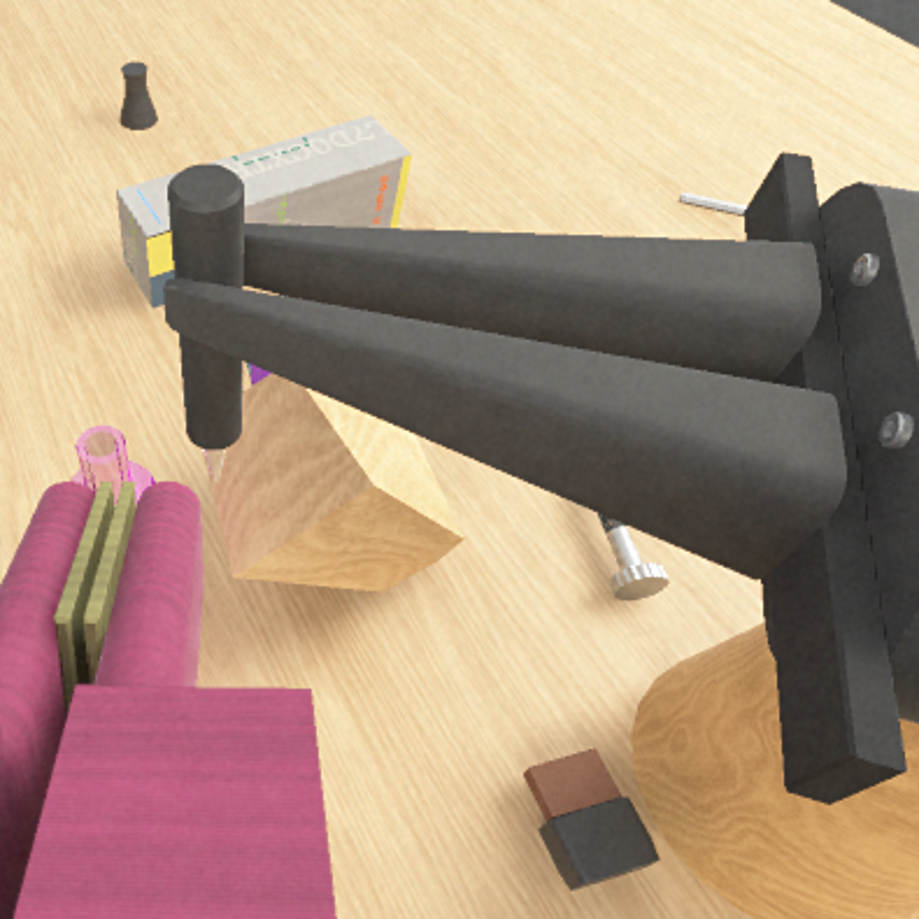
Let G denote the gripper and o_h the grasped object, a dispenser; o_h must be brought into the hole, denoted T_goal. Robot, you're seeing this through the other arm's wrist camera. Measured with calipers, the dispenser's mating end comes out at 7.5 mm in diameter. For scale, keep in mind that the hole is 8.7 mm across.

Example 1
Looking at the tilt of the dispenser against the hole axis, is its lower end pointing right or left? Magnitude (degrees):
Right, 1 degree
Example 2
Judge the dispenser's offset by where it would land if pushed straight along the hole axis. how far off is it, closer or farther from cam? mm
closer, 18.0 mm
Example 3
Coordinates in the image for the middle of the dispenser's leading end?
(215, 479)
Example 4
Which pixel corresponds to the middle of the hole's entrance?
(100, 444)
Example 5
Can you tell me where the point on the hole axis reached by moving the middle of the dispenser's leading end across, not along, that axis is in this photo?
(99, 436)
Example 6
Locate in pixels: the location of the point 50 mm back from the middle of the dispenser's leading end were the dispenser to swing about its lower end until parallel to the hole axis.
(213, 338)
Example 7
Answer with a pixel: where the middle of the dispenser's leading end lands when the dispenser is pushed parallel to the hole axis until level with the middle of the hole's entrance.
(216, 487)
